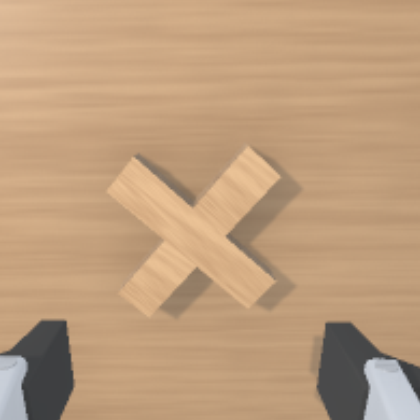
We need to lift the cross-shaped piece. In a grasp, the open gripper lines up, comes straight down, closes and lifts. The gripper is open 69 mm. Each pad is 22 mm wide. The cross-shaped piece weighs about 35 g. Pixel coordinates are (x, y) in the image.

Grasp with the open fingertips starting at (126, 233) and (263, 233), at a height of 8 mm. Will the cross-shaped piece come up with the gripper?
Yes
